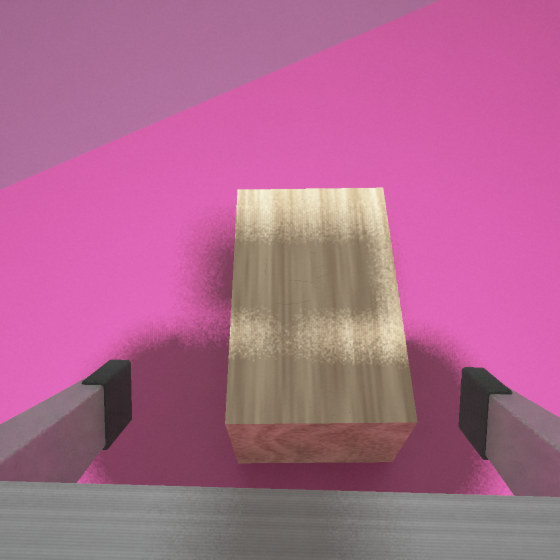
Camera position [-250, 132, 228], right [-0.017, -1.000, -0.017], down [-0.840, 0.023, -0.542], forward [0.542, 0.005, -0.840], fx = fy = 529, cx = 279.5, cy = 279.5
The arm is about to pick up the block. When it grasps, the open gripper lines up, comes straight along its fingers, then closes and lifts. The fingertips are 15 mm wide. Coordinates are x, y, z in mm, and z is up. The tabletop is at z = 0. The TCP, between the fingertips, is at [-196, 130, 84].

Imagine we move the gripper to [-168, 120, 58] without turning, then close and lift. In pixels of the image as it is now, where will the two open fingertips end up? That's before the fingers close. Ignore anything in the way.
[188, 341] and [450, 346]

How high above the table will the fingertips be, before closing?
58 mm

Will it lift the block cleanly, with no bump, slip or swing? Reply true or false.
false

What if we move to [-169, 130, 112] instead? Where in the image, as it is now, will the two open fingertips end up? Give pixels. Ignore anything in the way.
[119, 257] and [467, 262]

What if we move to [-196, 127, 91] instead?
[135, 382] and [475, 389]

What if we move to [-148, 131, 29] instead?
[176, 330] and [397, 334]

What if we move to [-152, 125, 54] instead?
[180, 307] and [426, 312]

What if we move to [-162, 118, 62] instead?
[192, 322] and [455, 327]

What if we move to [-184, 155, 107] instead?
[21, 314] and [376, 321]

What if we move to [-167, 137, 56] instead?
[143, 342] and [402, 347]
